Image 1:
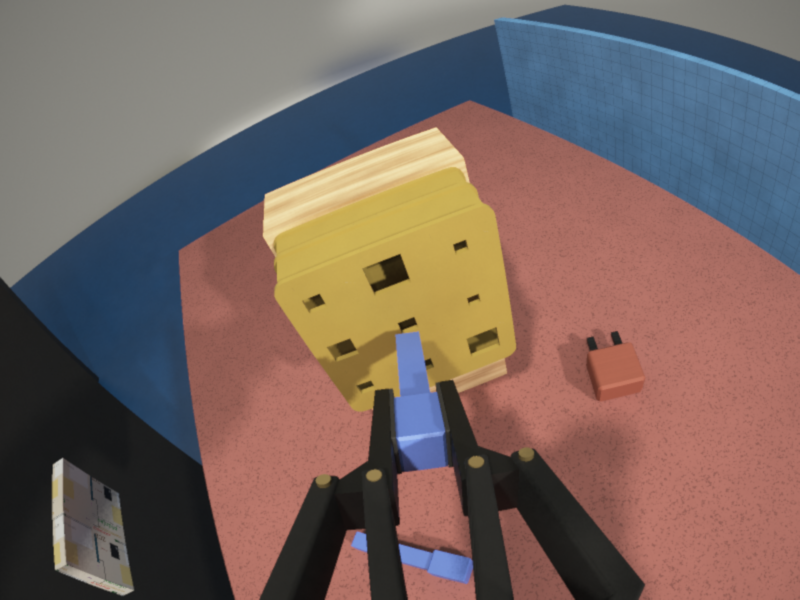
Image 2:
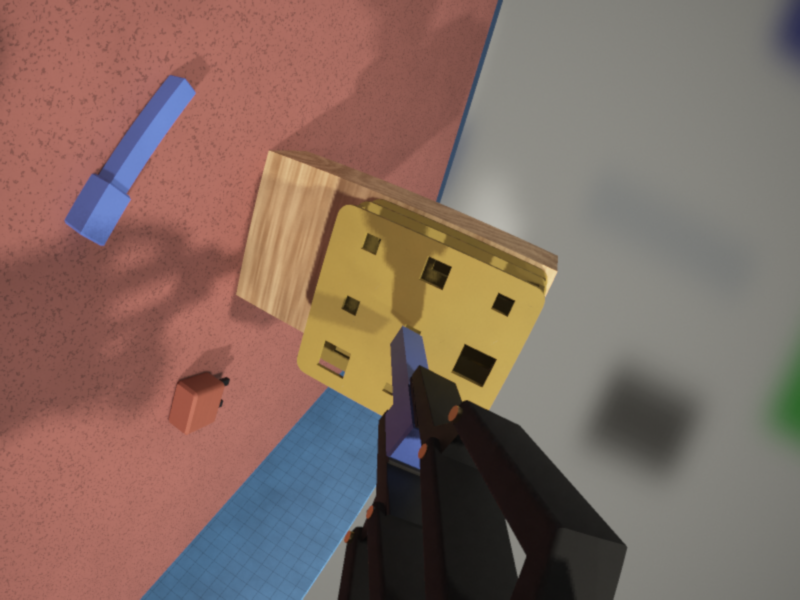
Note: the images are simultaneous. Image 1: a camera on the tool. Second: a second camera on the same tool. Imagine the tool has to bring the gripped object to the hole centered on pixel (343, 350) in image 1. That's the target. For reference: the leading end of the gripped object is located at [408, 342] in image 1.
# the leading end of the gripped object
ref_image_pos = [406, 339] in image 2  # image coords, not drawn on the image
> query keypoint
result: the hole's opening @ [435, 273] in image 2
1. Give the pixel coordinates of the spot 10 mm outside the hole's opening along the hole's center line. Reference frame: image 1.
[345, 364]

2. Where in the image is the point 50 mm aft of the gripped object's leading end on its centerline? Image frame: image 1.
[415, 397]

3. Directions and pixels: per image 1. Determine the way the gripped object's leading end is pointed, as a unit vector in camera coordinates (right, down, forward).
[-0.04, -0.35, 0.94]

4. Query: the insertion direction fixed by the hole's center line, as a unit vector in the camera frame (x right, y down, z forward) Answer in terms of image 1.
[-0.23, -0.64, 0.74]

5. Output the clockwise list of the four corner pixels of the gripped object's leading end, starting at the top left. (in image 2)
[402, 326], [420, 336], [409, 351], [391, 342]

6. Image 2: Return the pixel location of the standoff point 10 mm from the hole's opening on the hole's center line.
[429, 277]

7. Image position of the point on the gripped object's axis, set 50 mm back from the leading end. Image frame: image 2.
[412, 393]

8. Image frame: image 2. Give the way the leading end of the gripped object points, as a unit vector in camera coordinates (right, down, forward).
[-0.04, -0.35, 0.94]

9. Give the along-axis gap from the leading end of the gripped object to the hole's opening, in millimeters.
11.9 mm

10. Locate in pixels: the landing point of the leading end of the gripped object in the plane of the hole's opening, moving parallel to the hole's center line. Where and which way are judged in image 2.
[413, 331]

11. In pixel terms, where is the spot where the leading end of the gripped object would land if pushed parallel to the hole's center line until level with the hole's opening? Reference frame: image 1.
[403, 326]

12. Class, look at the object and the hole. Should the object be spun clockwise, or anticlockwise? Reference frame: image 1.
anticlockwise

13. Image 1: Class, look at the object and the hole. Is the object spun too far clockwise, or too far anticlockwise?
clockwise

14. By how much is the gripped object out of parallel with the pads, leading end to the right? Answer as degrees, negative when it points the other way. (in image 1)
0

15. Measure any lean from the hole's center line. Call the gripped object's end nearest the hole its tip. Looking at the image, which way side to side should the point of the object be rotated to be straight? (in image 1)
Left

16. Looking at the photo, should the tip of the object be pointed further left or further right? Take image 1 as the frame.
It should be pointed further left.

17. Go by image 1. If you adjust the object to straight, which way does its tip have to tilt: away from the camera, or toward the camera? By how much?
Toward the camera, 22 degrees

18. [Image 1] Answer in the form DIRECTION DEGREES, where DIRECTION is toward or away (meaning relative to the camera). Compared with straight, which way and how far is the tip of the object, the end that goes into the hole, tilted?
away 22

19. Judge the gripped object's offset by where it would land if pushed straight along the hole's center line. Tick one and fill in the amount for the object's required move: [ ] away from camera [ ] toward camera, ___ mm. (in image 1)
Away from camera, 6.1 mm

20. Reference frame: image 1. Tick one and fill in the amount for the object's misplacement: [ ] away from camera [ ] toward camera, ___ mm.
Toward camera, 6.1 mm

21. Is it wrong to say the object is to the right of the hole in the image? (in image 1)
No

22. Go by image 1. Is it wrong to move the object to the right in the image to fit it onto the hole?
Yes

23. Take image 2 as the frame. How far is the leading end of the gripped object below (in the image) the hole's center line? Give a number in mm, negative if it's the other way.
32.8

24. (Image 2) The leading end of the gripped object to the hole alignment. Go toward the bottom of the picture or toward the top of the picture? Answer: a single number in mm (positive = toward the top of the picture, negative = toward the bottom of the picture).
32.8

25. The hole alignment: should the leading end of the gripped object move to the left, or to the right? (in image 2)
right

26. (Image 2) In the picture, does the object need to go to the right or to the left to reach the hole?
It needs to go to the right.
